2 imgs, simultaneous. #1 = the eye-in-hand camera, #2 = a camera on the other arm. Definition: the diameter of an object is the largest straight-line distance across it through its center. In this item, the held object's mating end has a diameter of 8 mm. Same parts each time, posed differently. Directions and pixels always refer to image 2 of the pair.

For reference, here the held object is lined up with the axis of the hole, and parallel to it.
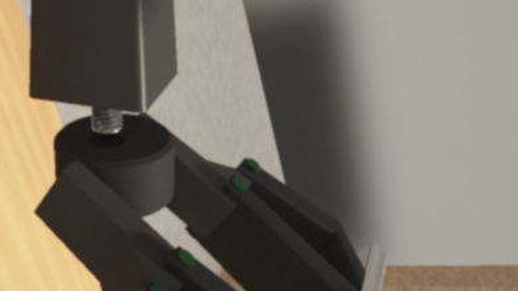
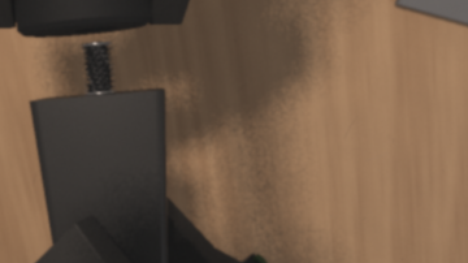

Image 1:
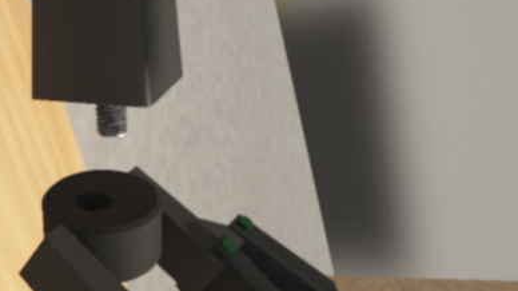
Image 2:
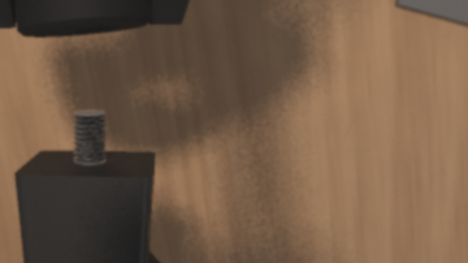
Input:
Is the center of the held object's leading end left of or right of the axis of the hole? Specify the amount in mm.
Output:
Left, 3 mm

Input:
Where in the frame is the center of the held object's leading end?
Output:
(89, 111)

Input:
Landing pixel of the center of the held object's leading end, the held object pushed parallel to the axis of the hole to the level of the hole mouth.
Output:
(82, 29)

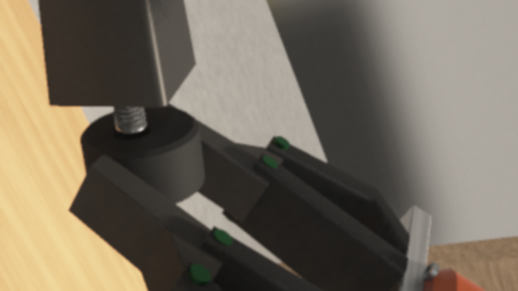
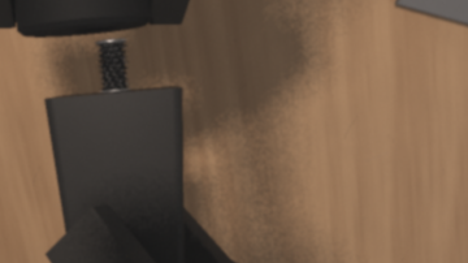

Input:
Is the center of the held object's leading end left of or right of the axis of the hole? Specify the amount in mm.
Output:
Right, 4 mm

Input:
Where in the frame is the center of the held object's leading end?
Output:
(111, 40)

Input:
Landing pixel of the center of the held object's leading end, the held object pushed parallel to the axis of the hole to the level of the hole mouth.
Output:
(110, 27)

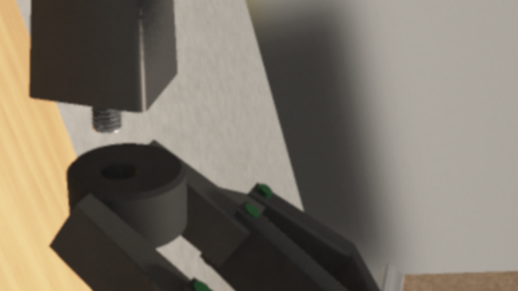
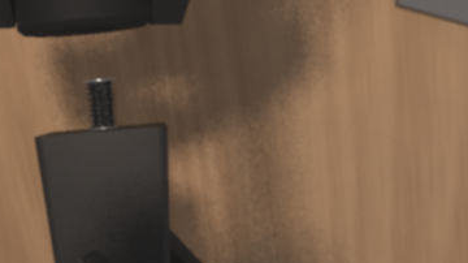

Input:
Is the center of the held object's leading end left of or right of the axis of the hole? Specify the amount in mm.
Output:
0 mm

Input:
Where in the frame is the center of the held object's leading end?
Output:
(99, 79)

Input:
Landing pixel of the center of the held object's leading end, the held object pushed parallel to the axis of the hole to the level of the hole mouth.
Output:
(95, 30)
